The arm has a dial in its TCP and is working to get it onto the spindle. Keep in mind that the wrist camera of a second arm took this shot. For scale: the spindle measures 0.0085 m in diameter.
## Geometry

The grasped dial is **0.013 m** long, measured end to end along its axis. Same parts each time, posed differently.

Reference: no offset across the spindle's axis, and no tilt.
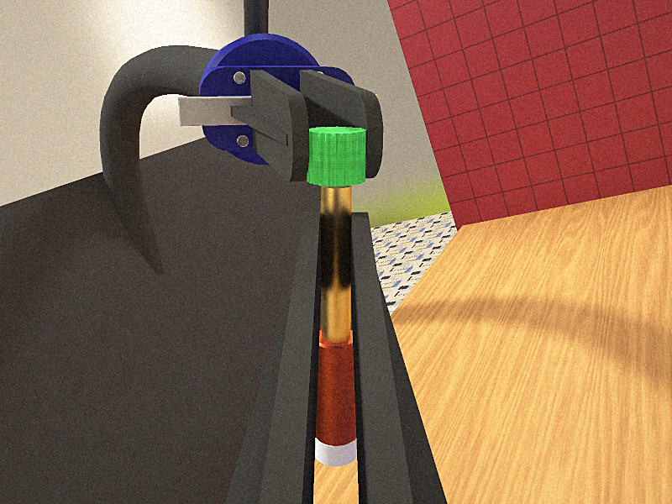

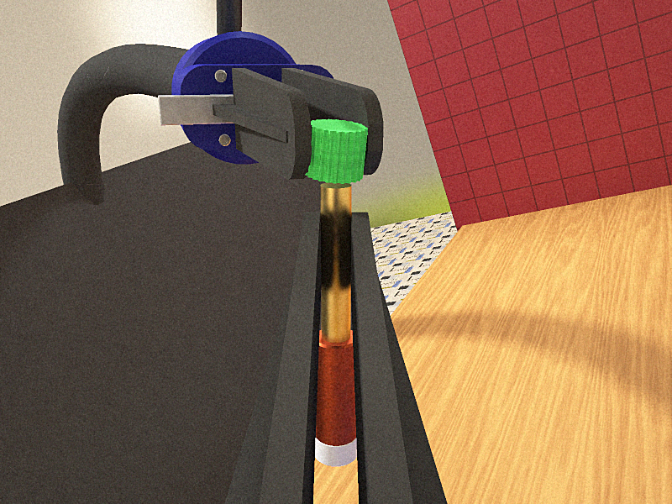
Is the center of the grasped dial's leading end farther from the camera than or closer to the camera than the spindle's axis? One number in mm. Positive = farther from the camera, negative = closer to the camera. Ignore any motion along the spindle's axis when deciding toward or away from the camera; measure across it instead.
1.2
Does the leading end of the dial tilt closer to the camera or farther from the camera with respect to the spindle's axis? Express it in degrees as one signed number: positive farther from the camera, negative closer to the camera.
5.5
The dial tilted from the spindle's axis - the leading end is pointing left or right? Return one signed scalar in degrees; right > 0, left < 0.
-4.9
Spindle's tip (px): [335, 185]
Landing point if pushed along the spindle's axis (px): [333, 184]
